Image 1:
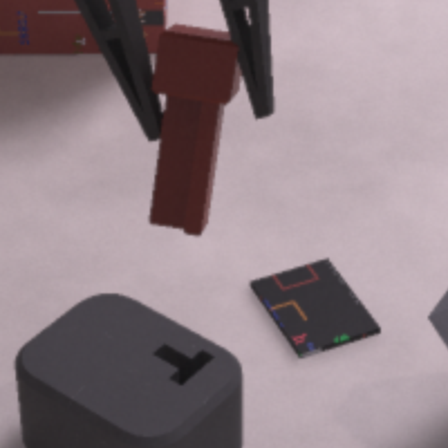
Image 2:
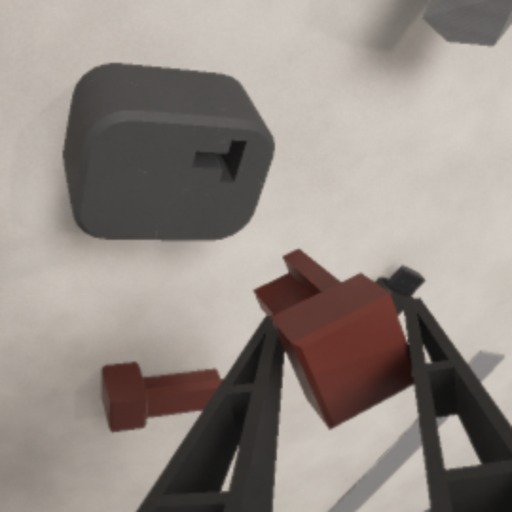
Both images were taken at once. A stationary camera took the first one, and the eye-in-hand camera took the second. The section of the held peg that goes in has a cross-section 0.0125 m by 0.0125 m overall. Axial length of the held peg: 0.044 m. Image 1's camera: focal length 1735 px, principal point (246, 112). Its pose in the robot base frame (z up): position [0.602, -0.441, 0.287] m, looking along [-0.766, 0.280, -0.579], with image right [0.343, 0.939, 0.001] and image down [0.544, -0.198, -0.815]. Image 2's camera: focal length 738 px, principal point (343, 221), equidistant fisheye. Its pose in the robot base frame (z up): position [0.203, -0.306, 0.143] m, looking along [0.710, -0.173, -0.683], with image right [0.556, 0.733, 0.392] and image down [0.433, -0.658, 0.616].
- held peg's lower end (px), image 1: (176, 226)
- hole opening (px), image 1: (178, 359)
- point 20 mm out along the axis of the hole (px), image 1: (176, 297)
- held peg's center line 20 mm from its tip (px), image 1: (189, 140)
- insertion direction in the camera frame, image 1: [0.00, 0.82, 0.58]
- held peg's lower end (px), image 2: (282, 285)
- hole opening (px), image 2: (217, 160)
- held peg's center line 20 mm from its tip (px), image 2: (312, 316)
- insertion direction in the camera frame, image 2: [-0.39, -0.62, 0.68]
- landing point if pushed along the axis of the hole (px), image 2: (224, 168)
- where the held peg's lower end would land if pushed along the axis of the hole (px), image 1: (181, 369)
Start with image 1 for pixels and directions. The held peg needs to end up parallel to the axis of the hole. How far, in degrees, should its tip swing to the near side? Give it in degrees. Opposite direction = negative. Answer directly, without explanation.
-26
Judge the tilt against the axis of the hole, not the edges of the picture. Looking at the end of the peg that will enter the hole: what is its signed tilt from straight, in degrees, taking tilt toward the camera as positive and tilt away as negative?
26°
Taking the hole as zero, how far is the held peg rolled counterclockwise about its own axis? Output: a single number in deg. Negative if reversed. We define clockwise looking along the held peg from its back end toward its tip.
30
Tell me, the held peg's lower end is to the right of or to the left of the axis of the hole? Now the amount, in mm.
right, 0.6 mm
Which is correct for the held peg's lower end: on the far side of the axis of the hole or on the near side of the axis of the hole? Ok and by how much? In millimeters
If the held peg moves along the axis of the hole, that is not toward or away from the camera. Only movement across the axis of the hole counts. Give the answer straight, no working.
near side, 3.3 mm
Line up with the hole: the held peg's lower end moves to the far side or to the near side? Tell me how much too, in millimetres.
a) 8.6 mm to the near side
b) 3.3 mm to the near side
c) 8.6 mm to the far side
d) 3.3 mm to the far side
d
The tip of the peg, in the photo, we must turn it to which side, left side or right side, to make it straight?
right
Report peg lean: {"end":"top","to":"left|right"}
{"end":"top","to":"right"}
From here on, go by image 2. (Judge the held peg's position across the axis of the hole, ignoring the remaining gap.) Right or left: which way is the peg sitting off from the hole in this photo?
right
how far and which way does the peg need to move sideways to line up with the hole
0.9 mm left
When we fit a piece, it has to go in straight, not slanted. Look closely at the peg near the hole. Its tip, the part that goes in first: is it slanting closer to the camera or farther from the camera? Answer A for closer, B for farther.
B
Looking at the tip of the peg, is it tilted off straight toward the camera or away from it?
Away
